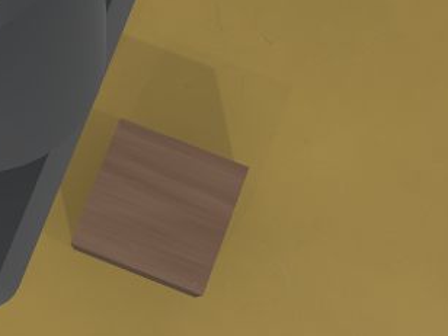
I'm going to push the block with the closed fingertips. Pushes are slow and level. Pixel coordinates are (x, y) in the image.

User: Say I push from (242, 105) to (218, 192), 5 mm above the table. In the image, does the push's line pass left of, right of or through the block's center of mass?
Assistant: Right of it

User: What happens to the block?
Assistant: It slides, and turns clockwise by about 20° (seen from above).
